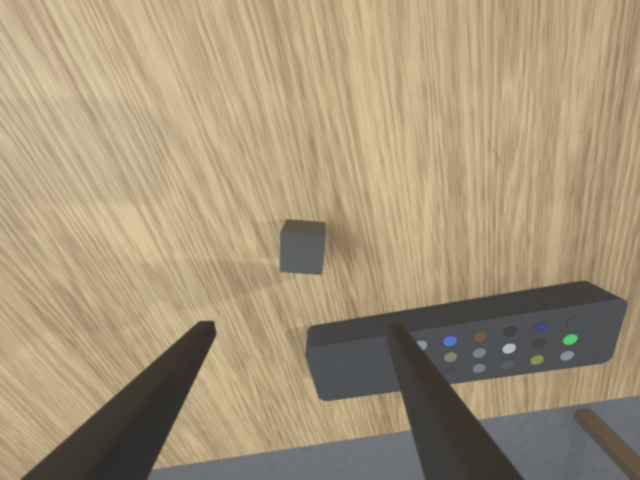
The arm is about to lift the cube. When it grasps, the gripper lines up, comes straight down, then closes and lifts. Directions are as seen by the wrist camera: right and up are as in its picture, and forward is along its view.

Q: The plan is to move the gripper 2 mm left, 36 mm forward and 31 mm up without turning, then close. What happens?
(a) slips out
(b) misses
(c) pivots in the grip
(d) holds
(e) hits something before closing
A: d

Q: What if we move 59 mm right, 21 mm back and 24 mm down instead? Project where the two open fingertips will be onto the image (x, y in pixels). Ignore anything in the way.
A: [396, 443] and [624, 448]

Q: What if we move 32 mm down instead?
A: [215, 415] and [386, 418]

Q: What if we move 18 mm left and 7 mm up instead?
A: [167, 307] and [337, 310]

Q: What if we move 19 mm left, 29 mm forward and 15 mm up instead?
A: [202, 275] and [331, 277]

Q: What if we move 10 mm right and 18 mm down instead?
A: [243, 376] and [414, 379]

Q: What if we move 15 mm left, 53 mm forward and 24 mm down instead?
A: [229, 334] and [334, 336]
